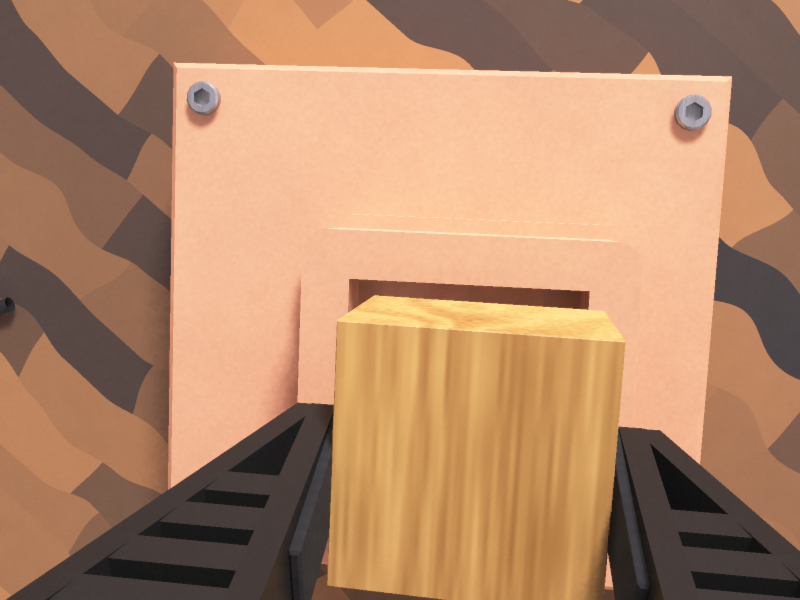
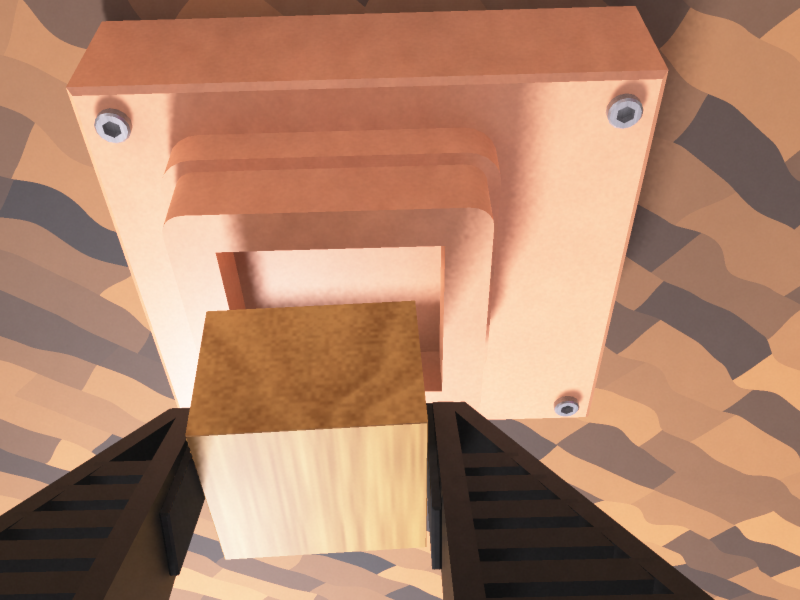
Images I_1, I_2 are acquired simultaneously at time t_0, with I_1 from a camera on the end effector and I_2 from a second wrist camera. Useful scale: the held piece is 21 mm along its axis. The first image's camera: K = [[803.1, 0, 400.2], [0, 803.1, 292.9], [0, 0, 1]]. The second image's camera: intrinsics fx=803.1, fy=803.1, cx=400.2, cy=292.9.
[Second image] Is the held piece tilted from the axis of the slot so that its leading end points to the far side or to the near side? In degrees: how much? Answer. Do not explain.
Far side, 1.6 degrees

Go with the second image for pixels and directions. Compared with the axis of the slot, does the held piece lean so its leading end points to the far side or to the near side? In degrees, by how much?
Far side, 1.6 degrees

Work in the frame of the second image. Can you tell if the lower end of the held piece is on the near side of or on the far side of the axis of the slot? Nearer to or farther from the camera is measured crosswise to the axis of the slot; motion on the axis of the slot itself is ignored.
Far side

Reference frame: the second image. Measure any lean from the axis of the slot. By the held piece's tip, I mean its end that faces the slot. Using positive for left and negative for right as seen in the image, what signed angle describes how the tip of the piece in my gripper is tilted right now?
2.2°

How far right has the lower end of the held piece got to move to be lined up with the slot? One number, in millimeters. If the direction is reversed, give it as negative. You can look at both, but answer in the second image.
+2.4

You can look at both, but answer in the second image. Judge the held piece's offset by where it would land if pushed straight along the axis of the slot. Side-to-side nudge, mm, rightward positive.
2.4 mm

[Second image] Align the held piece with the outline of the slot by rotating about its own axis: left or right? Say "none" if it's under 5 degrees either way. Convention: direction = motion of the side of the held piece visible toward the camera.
none

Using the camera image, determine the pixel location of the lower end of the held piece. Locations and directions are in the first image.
(480, 414)

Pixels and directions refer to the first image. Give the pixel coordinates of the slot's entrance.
(461, 402)

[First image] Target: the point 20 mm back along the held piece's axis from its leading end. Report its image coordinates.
(469, 467)

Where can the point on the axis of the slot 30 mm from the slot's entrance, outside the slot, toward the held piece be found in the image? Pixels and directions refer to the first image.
(451, 473)

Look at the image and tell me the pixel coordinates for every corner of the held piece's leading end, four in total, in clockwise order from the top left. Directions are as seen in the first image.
(374, 295), (604, 310), (586, 533), (365, 509)

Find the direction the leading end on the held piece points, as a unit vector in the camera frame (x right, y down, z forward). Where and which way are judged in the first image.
[0.15, -0.12, 0.98]

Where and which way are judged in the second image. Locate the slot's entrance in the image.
(338, 328)

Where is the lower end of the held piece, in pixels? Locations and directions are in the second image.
(319, 374)

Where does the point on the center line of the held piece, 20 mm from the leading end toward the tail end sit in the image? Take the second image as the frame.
(317, 493)

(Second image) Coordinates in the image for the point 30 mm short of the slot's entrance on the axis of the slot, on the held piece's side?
(329, 502)

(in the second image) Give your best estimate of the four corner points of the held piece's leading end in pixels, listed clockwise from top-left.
(206, 310), (415, 299), (415, 428), (238, 438)

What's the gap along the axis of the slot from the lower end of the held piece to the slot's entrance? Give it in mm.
8.5 mm

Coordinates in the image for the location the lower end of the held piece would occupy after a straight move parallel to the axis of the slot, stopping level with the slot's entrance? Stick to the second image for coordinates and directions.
(322, 331)

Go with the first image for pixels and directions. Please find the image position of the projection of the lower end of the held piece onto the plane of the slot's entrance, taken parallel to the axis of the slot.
(480, 398)

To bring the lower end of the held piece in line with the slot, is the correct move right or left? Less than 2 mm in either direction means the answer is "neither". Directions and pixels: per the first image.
Left

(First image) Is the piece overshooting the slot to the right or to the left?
right
